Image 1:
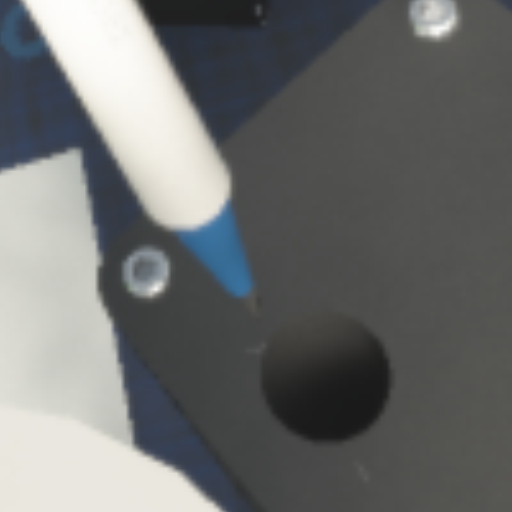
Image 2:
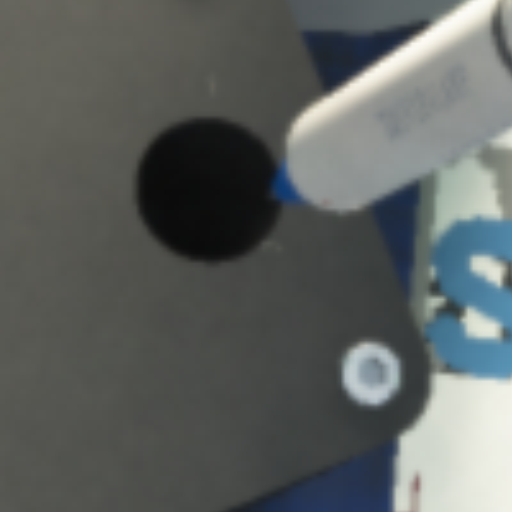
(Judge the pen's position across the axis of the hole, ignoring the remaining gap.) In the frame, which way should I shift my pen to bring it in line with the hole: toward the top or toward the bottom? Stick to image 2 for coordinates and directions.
top

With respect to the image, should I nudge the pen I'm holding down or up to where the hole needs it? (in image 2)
up

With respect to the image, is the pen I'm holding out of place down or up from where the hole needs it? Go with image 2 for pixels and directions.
down

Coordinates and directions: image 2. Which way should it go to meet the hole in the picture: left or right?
Left

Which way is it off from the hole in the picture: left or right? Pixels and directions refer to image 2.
Right

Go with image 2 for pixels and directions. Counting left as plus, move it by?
2.9 mm

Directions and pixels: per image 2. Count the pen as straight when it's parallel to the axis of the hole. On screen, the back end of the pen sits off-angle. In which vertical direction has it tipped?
Down

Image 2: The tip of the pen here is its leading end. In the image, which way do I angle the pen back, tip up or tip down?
Tip down
